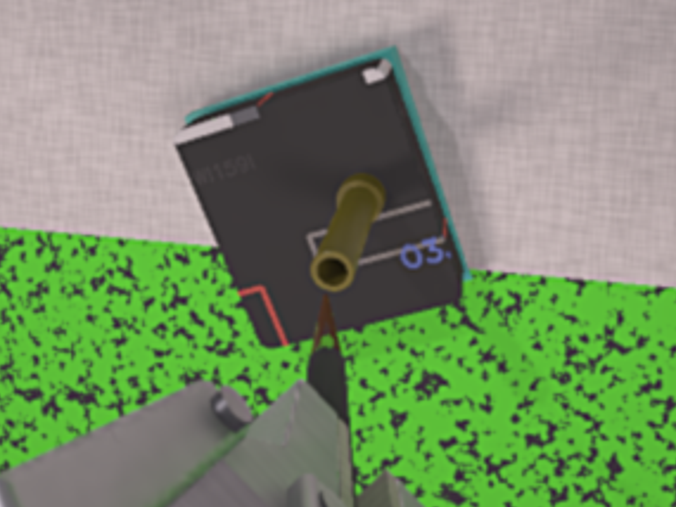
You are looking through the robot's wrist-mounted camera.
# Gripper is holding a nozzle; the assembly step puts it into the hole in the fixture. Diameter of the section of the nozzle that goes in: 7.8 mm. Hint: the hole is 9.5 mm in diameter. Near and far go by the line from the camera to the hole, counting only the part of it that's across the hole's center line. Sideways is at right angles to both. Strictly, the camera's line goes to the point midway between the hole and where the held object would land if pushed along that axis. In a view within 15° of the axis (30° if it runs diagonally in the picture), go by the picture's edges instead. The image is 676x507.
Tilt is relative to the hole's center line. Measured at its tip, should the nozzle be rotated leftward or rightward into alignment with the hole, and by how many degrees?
Rightward, 6.2°
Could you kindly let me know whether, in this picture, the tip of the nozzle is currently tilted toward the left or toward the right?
The tip is tilted toward the left.
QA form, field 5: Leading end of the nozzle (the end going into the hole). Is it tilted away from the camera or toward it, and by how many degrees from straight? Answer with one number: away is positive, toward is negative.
17.5°
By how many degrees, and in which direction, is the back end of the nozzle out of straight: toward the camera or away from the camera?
17.5°, toward the camera
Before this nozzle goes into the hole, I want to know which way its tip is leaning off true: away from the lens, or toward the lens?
Away from the lens
